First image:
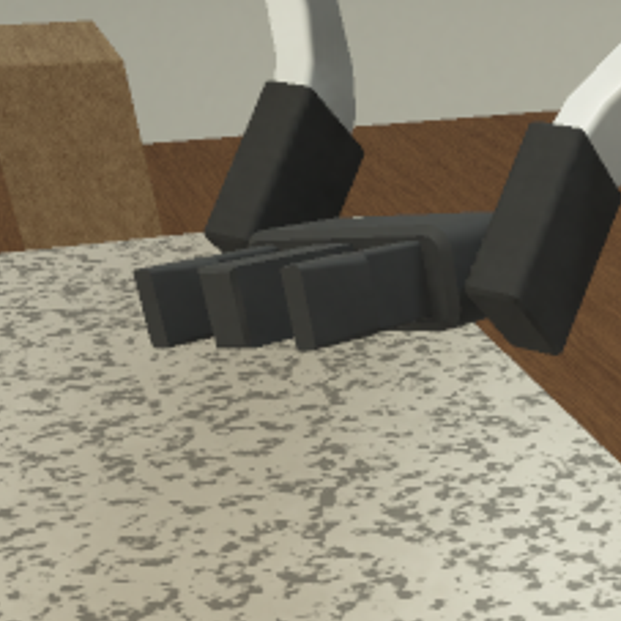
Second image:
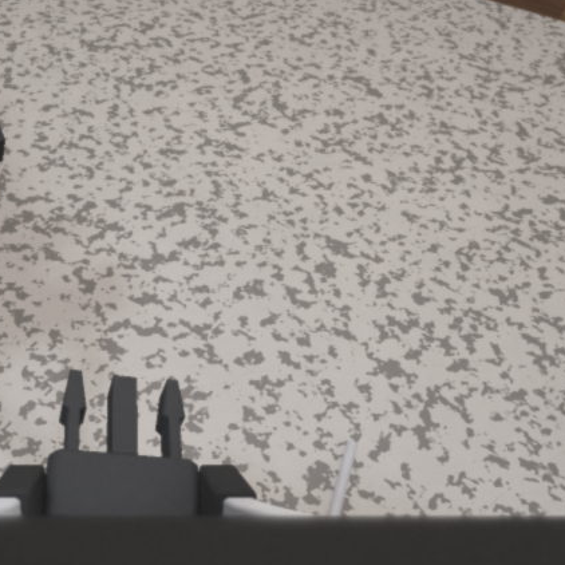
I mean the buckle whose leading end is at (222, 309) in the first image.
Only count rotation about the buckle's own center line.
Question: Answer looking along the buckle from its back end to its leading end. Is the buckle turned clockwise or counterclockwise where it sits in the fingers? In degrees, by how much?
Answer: 9.9° clockwise
